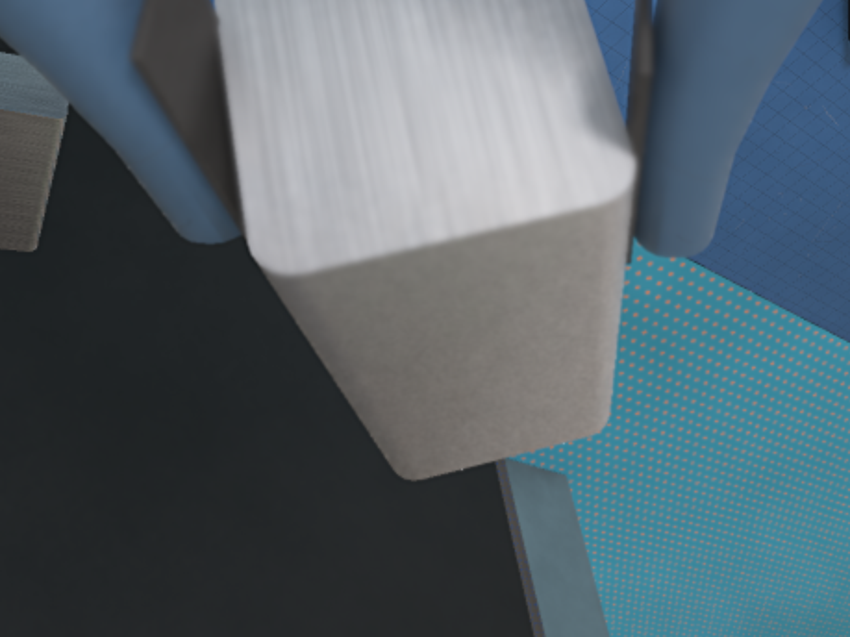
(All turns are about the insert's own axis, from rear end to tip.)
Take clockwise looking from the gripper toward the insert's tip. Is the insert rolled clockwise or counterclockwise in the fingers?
counterclockwise

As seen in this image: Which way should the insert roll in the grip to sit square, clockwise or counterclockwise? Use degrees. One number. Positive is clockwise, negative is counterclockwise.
17
